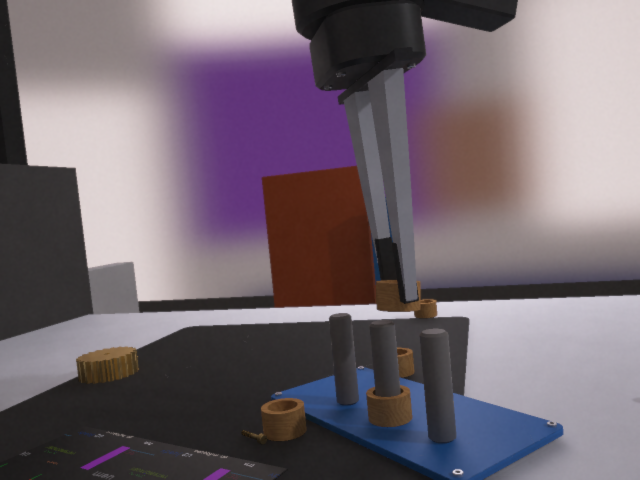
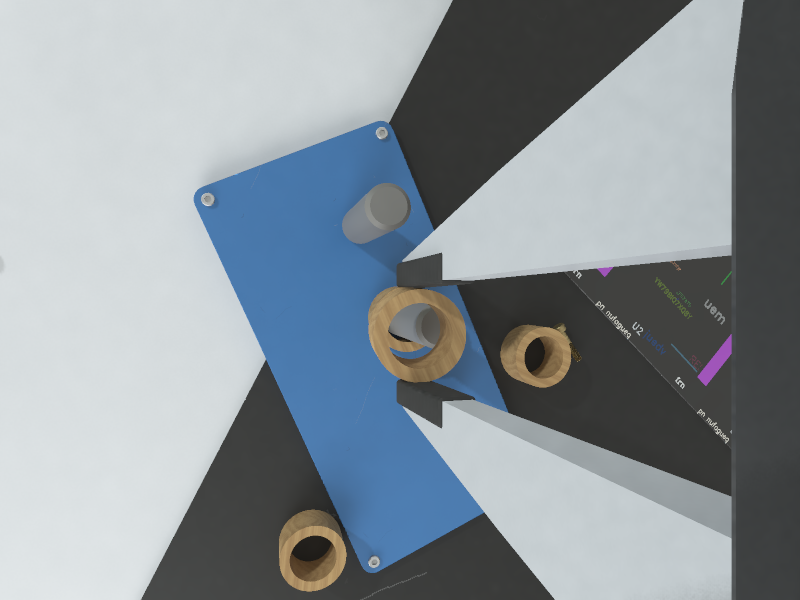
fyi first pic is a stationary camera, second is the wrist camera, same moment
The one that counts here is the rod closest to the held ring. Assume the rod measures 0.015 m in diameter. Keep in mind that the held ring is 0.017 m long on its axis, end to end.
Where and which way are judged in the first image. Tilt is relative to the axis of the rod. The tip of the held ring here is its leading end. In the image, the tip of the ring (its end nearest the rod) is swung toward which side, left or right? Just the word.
left
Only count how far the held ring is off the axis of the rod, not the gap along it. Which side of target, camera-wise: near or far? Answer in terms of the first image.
Far.
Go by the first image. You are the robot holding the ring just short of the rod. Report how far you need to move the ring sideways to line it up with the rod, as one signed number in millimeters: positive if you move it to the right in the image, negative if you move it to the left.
-10.4 mm
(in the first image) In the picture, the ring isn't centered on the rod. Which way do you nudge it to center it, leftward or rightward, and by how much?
Leftward, 10.4 mm
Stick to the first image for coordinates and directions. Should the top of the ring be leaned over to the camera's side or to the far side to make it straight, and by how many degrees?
To the camera's side, 4 degrees.
